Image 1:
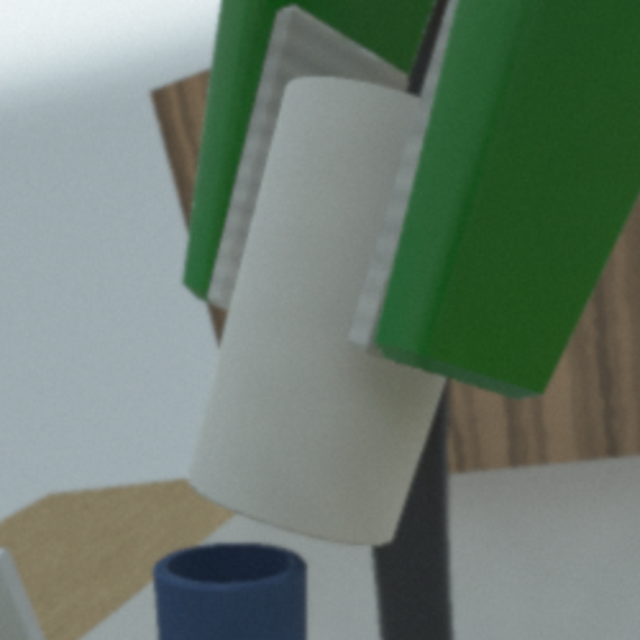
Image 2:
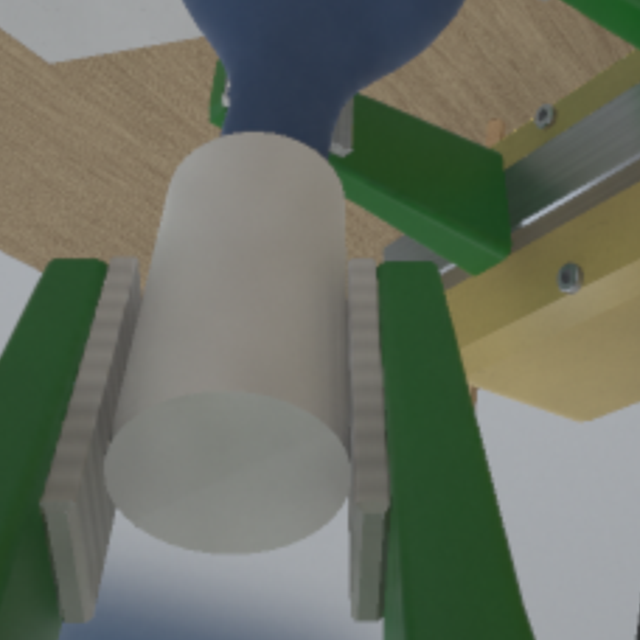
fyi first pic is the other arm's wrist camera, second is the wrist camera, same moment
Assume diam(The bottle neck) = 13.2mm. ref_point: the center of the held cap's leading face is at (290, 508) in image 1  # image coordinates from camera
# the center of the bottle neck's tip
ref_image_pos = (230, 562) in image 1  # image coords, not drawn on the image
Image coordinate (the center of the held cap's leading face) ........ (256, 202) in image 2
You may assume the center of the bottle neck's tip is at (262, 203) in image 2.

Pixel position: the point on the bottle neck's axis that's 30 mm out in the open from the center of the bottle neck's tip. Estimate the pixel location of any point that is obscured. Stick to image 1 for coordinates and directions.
(213, 171)
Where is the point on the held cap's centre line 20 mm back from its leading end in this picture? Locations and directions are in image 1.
(359, 273)
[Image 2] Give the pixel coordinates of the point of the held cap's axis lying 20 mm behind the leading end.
(240, 359)
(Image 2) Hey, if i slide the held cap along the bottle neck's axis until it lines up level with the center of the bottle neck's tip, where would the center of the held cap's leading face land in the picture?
(263, 171)
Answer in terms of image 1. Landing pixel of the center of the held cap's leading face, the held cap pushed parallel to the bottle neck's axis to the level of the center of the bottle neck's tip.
(290, 551)
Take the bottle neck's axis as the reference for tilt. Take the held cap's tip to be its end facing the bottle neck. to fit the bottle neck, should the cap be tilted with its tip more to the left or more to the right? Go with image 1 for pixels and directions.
right
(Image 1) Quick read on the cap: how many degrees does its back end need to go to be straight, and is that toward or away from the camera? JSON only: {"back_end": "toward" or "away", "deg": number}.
{"back_end": "toward", "deg": 2}
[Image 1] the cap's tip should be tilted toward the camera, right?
no
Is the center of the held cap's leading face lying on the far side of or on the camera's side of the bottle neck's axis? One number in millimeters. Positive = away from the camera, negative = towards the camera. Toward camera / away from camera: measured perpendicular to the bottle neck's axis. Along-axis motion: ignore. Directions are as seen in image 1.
3
